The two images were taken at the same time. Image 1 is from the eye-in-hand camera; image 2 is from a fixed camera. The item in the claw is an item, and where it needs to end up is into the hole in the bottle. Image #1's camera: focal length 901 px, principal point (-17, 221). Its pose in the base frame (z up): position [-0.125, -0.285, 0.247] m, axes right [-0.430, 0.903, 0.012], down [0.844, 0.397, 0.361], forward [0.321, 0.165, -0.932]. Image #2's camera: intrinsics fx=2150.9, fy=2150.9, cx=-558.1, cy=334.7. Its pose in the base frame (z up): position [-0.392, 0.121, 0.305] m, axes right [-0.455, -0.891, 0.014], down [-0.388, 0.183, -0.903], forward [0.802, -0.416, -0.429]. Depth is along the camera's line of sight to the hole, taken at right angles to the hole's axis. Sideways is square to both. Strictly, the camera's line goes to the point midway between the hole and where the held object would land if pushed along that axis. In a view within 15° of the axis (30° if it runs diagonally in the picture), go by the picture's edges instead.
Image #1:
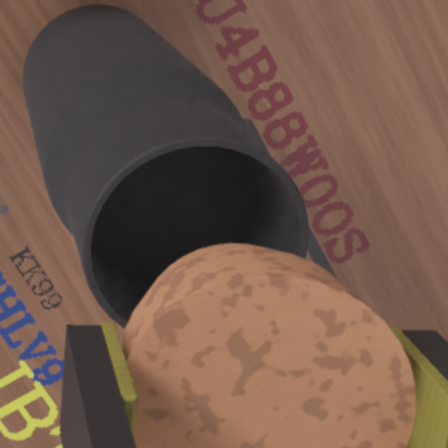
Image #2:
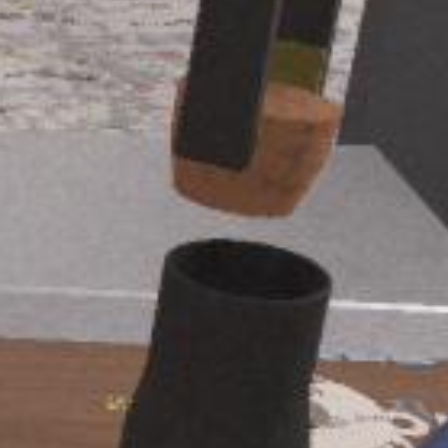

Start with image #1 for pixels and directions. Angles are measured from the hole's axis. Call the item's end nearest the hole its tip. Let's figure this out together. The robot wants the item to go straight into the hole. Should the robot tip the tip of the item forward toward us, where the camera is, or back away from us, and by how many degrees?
Forward toward us, 6 degrees.

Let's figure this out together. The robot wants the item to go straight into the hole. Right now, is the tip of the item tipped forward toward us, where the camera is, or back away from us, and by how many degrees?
Back away from us, 6 degrees.

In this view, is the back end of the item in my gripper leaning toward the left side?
Yes

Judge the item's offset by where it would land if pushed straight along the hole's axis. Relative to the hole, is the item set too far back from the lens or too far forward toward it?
Too far back from the lens, 5.5 mm.

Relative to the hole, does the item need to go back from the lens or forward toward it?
Forward toward the lens, 5.5 mm.

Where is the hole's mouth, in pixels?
(195, 247)

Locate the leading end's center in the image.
(229, 327)

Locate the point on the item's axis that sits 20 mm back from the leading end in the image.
(257, 399)

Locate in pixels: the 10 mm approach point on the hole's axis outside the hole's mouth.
(211, 274)

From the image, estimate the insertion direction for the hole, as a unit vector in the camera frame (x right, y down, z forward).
[-0.01, -0.36, 0.93]

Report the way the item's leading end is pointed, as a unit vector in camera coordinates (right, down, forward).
[0.09, -0.31, 0.95]

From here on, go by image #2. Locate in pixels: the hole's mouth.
(247, 269)

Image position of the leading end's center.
(232, 198)

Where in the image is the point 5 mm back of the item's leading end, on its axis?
(238, 176)

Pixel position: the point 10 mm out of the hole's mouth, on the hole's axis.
(255, 226)

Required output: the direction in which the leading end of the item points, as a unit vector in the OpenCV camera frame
[-0.12, 0.92, 0.38]

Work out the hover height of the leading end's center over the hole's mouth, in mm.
15.6 mm

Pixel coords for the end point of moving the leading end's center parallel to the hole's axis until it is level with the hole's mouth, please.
(220, 264)

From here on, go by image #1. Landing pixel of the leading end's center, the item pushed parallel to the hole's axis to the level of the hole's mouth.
(202, 279)
